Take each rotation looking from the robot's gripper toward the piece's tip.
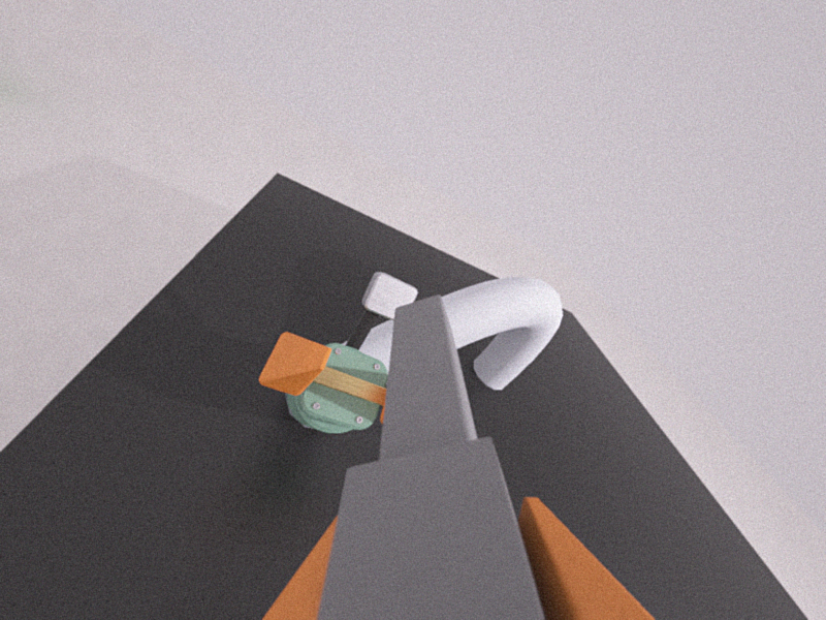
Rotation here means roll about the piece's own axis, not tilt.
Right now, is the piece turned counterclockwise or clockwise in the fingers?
Counterclockwise

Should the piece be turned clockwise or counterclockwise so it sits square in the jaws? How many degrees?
17 degrees clockwise
